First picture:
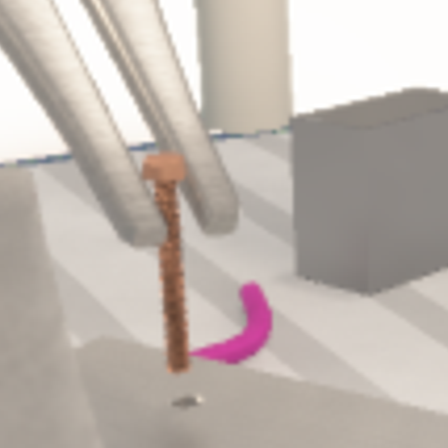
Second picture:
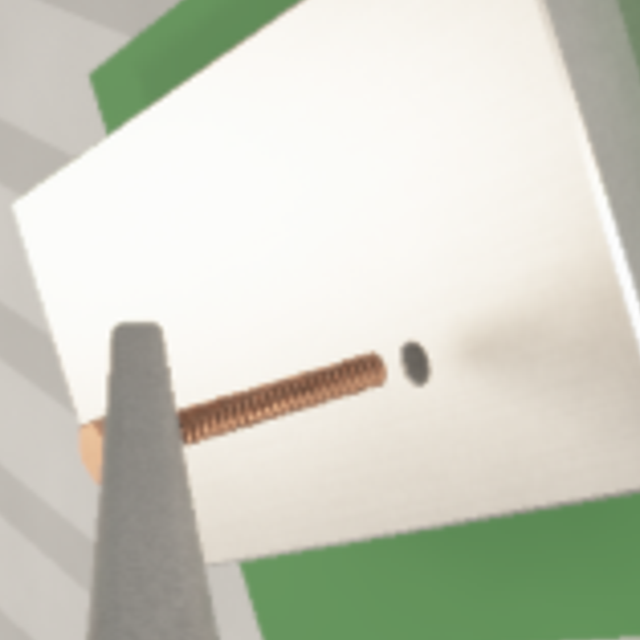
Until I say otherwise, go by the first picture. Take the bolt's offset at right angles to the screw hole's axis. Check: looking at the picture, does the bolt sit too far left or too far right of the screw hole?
Too far left
